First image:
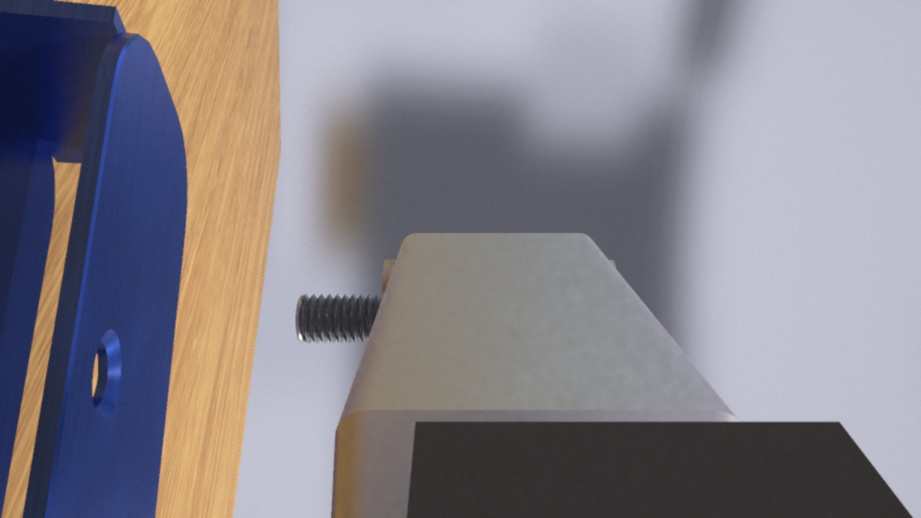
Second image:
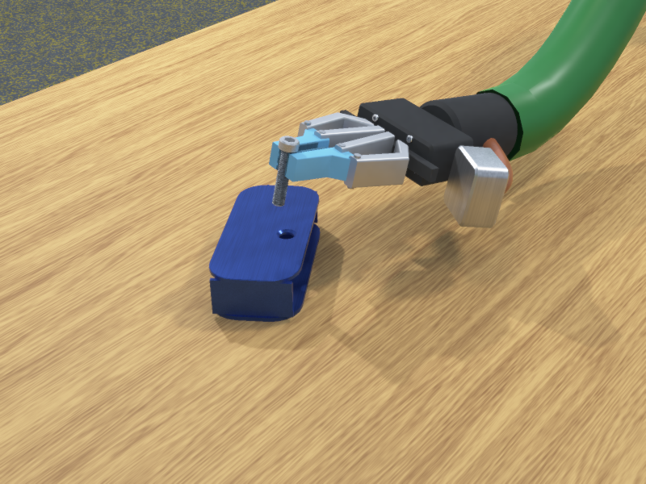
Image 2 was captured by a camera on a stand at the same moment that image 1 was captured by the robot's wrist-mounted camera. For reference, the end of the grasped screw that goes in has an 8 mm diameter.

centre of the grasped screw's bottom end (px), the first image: [301, 318]
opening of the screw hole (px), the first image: [107, 374]
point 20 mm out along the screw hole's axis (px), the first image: [252, 374]
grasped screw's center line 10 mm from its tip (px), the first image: [363, 318]
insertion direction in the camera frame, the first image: [-0.98, -0.03, -0.20]
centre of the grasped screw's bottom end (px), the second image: [278, 203]
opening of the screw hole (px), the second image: [286, 234]
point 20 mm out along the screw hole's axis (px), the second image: [285, 206]
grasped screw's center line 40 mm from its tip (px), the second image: [288, 145]
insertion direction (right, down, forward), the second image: [0.02, 0.87, 0.50]
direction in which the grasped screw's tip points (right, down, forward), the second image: [-0.18, 0.86, 0.48]
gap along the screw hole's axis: 0.0267 m
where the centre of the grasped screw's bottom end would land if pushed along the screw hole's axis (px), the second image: [280, 241]
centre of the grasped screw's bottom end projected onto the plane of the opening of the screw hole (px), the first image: [121, 316]
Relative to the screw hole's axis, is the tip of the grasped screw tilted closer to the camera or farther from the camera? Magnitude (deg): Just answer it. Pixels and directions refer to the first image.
farther, 12 deg
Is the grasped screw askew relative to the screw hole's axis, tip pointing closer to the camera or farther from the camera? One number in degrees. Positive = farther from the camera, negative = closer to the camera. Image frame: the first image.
12
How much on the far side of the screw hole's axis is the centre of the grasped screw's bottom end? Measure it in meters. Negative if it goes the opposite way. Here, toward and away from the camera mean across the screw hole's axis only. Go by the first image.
0.0046
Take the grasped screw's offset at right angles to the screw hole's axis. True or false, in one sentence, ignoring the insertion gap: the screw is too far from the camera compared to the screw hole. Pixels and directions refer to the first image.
True, it is too far from the camera.
